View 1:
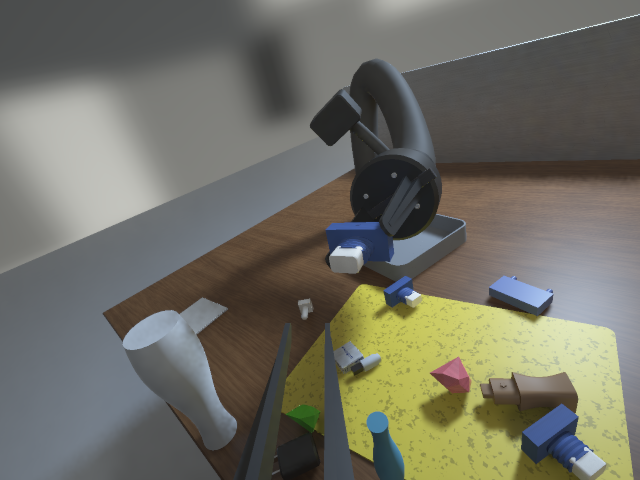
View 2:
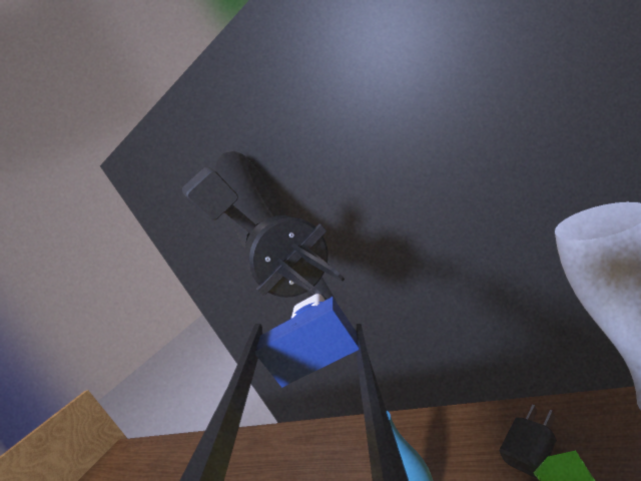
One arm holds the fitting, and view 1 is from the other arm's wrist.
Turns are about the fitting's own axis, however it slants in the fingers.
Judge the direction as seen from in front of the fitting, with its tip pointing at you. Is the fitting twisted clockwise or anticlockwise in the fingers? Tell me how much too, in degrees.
clockwise, 32°
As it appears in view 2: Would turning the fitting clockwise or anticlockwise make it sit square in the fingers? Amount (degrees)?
clockwise, 32°
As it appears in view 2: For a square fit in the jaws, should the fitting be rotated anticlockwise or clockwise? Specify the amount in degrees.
clockwise, 32°
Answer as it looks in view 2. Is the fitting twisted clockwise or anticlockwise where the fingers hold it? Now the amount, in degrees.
anticlockwise, 32°
